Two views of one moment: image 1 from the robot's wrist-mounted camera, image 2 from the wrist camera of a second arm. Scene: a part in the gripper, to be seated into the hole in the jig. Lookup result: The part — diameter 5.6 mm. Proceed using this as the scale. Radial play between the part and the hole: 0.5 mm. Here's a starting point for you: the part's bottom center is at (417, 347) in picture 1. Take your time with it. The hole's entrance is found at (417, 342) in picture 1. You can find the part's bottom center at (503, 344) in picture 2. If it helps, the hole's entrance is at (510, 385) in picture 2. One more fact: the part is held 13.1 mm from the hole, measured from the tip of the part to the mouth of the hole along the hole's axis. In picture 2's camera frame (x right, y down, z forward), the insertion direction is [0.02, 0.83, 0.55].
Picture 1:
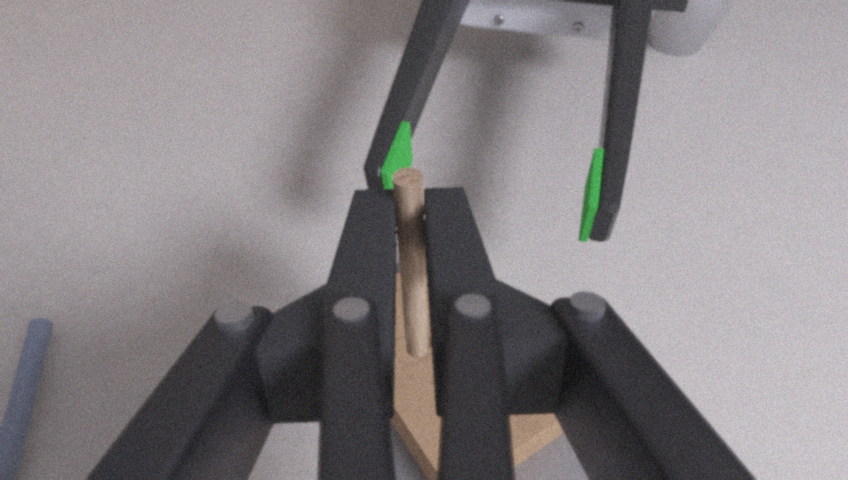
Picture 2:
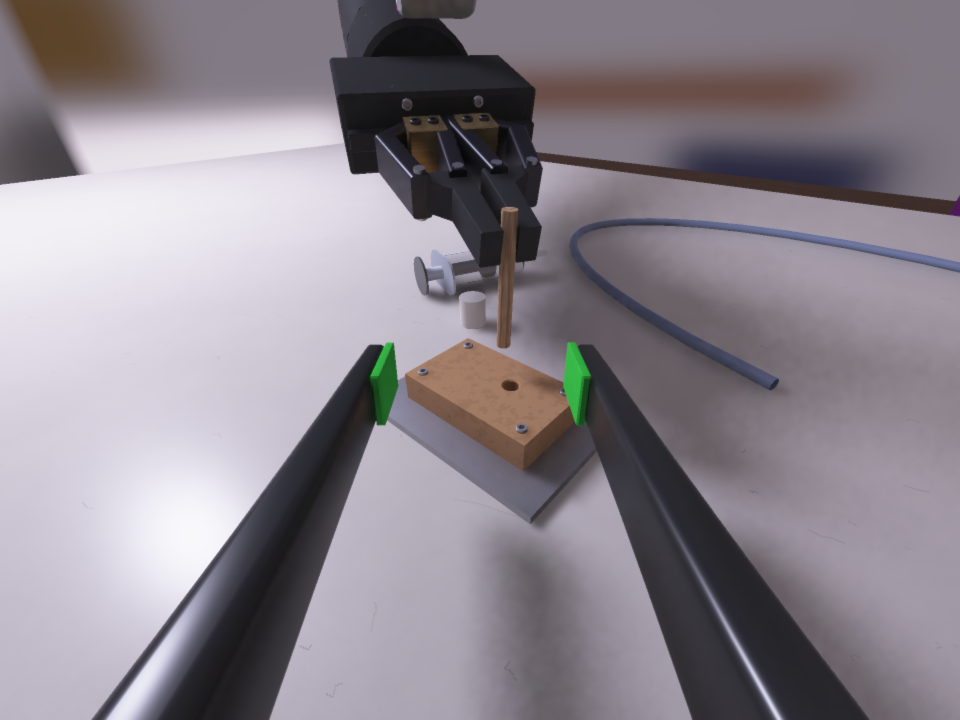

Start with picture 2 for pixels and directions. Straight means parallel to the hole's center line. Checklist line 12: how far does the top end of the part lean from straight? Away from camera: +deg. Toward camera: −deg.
-2°

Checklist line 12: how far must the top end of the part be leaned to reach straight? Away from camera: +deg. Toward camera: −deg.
2°

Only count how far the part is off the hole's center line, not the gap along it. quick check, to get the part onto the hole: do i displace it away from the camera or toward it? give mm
toward the camera, 10 mm

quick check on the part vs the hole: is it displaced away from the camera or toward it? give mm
away from the camera, 10 mm

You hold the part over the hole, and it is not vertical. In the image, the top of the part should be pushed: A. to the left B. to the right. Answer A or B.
A

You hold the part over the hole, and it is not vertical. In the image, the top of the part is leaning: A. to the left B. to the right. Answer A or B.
B
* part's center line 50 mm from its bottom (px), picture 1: (408, 193)
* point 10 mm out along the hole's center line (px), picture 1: (416, 321)
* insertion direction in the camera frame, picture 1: [0.00, 0.70, 0.72]
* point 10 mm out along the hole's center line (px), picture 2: (511, 364)
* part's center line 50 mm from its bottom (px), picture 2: (509, 221)
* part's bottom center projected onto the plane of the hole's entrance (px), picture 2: (502, 371)
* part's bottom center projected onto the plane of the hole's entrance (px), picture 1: (418, 374)
